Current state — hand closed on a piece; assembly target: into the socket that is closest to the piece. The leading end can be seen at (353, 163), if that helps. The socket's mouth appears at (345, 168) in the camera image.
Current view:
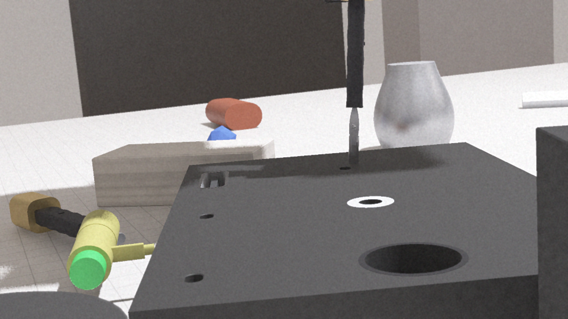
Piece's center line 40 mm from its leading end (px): (355, 34)
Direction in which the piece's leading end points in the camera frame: [-0.01, 0.99, 0.12]
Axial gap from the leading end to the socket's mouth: 1 mm
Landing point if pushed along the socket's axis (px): (353, 167)
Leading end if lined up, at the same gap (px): (345, 164)
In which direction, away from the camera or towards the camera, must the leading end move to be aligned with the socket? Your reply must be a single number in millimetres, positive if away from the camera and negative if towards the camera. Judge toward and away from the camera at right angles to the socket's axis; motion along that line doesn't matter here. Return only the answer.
-1
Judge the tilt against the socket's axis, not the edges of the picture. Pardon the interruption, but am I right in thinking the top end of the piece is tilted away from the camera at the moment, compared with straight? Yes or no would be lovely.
Yes
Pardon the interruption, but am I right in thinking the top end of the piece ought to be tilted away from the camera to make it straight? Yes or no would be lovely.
No
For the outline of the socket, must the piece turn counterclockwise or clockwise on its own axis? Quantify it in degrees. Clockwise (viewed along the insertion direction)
Can't tell exactly from this view: probably between 2 degrees clockwise and 31 degrees counterclockwise. I'd look again from closer, or from another side.
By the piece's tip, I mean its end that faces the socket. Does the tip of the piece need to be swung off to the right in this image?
Yes.
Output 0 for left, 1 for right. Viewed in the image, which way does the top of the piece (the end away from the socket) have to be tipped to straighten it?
0
